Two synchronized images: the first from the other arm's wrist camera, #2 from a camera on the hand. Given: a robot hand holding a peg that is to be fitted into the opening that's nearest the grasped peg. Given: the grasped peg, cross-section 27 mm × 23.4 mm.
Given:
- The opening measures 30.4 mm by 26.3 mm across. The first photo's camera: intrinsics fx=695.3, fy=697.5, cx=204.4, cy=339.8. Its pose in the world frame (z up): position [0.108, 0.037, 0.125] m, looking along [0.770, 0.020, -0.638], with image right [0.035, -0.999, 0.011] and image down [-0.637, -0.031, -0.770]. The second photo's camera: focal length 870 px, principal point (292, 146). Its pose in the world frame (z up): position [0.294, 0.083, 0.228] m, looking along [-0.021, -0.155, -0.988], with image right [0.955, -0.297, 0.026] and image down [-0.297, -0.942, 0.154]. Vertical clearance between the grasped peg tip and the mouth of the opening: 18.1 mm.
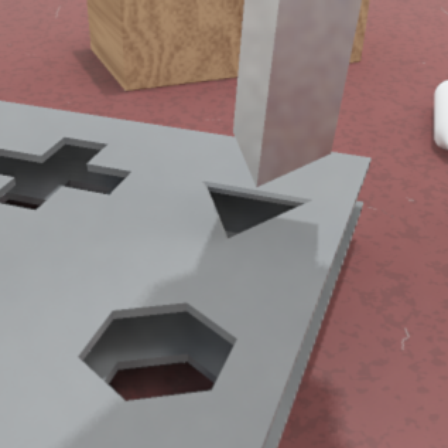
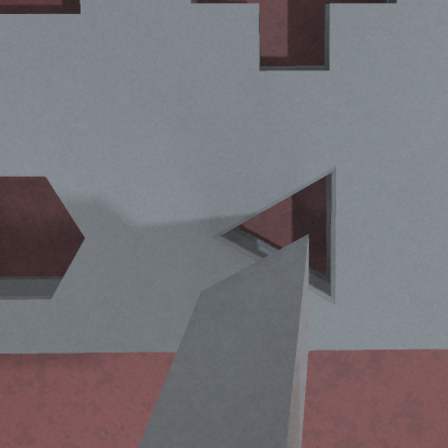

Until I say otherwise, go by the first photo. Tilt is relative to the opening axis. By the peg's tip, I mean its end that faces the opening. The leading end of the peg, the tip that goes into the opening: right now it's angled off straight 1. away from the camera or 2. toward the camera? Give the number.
1
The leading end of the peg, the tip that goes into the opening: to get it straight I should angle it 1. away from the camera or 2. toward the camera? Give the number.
2
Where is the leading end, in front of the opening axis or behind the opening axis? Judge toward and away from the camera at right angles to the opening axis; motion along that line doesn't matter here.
In front
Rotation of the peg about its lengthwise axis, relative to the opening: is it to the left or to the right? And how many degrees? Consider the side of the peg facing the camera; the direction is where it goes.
0°
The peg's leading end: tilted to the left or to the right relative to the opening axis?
Left
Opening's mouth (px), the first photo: (247, 205)
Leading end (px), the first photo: (273, 156)
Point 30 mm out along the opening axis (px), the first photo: (253, 100)
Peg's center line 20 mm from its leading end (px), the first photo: (283, 81)
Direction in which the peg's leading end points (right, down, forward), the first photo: [-0.05, 0.70, 0.71]
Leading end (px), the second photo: (272, 292)
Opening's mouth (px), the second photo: (294, 236)
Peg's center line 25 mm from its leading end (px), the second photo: (262, 343)
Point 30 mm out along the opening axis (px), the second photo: (298, 274)
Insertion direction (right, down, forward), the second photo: [-0.03, -0.15, 0.99]
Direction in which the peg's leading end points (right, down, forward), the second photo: [0.05, -0.22, 0.97]
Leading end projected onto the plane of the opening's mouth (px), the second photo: (272, 268)
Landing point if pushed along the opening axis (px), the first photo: (268, 218)
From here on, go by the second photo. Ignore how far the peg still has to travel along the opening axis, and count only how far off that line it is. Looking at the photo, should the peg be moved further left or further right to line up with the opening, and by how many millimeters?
Further right, 5.6 mm
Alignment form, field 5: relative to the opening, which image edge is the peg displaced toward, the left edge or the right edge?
Left edge
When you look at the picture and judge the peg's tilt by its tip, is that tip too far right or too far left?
The tip is too far right.
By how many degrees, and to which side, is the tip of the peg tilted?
5° to the right
